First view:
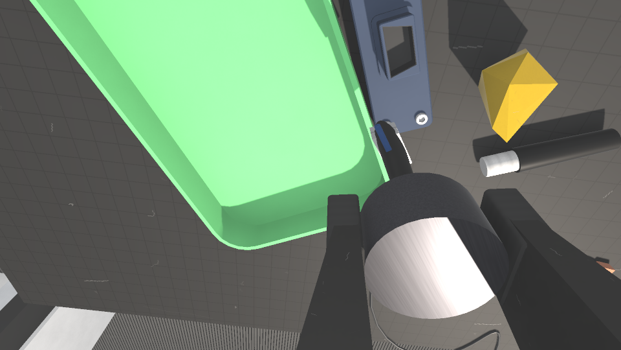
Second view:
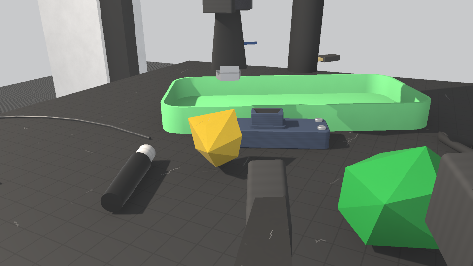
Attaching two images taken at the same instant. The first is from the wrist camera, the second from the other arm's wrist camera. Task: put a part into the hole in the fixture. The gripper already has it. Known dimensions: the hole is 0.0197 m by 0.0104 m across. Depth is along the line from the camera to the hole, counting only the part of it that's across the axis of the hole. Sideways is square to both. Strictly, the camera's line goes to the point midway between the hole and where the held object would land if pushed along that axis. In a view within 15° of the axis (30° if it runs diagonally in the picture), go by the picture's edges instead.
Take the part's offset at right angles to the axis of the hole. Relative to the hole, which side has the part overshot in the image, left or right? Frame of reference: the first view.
Left
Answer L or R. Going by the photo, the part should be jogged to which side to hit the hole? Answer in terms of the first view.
R
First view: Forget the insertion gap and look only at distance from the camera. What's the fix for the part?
Move it toward the camera.
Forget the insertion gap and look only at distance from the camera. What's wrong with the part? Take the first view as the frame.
Too far from the camera.
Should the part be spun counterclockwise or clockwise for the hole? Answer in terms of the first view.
Clockwise
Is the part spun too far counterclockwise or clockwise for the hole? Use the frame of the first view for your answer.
Counterclockwise
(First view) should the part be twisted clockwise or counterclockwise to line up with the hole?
clockwise
